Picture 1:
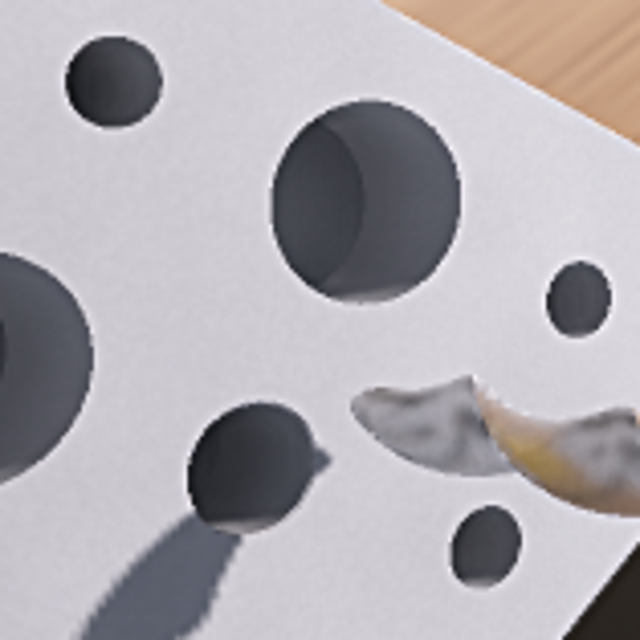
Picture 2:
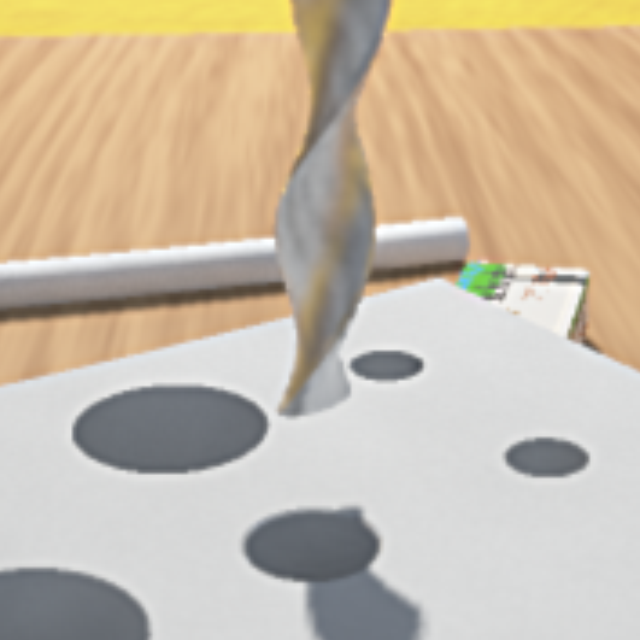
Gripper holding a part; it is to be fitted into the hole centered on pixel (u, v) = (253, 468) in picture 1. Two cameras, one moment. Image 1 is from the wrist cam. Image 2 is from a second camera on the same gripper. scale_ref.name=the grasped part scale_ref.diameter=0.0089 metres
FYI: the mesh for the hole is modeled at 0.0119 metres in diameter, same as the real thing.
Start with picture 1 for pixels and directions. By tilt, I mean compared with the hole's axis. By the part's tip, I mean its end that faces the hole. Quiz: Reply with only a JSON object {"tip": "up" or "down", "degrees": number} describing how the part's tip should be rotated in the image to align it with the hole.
{"tip": "down", "degrees": 4}
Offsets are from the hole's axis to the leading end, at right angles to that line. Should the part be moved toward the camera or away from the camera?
toward the camera
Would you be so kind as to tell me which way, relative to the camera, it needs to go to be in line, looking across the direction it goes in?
Toward the camera
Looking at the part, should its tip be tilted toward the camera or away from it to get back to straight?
away
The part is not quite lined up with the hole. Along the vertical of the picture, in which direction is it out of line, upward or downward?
Upward
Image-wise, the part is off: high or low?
High
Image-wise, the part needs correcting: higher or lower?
Lower
